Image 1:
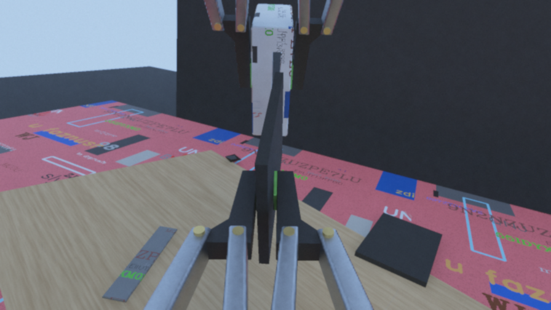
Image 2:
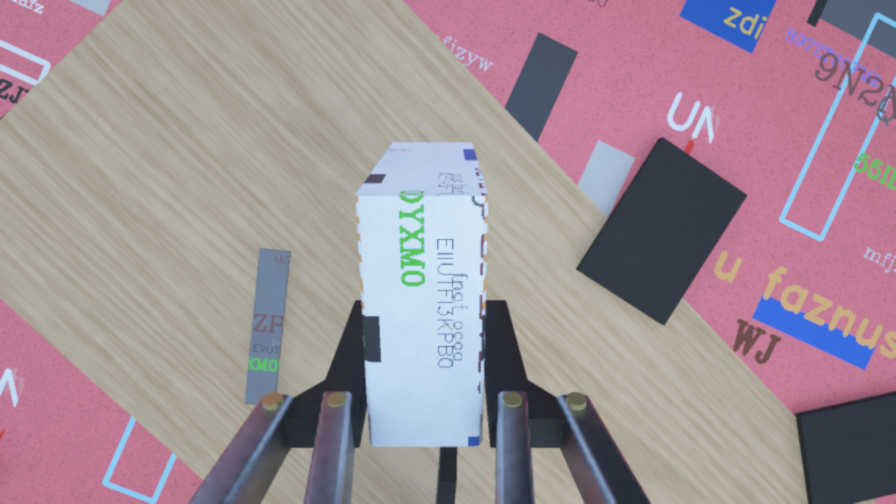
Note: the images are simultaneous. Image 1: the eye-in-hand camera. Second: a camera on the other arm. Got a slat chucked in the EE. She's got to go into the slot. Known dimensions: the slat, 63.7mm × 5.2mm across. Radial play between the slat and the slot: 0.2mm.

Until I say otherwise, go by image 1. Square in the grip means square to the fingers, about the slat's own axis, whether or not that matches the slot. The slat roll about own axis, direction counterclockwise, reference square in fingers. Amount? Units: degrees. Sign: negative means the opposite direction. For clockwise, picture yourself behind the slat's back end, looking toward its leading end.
0

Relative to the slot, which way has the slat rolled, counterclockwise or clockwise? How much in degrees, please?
2 degrees counterclockwise

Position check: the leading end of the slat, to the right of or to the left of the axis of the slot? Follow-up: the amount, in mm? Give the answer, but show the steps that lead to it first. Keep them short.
Leading end at (278, 117), slot at (275, 95)
Gap along the axis ≈ 27.4 mm
Pushed straight in, it lands at (279, 98)
Its miss has a component of 4.0 px right
Scale that way ≈ 1.36 px/mm
Offset = 4.0 / 1.36 = 2.9 mm
So: 2.9 mm right

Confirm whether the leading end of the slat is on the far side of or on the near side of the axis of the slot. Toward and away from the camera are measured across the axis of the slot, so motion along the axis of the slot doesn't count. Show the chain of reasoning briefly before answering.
Image 1: leading end at (278, 117), slot at (275, 95)
Image 2: leading end at (450, 417), slot at (441, 350)
Let g be the gap along the axis, d the offset away from image 1's camera, and s the offset to the right in image 1
s ≈ 2.9 mm
In image 1 it looks 14.4 mm out along the axis: 0.45 g + 0.9 d - 0.01 s = 14.4
In image 2 it looks 22.7 mm out along the axis: 0.87 g - 0.49 d + 0.01 s = 22.7
Solving: g = 27.4 mm, d = 2.3 mm
So: Far side

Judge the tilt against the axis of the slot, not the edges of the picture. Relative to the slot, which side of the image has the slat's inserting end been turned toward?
Right
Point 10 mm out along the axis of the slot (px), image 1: (275, 101)
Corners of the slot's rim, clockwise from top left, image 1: (272, 52), (281, 52), (277, 132), (270, 131)
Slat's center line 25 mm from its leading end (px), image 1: (275, 137)
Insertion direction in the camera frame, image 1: [0.02, -0.60, 0.80]
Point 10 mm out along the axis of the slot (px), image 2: (441, 377)
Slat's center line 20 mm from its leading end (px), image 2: (446, 464)
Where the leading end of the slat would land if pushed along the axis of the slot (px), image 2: (450, 347)

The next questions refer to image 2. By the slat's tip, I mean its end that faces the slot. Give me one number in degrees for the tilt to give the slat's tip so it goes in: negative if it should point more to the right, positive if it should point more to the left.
+4°

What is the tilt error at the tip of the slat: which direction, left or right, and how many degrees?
Right, 4°

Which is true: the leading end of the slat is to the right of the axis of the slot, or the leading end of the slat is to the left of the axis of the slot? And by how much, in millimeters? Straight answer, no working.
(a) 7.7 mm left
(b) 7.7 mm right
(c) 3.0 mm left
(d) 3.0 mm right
d

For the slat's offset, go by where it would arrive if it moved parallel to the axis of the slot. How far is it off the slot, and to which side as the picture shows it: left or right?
3.0 mm to the right
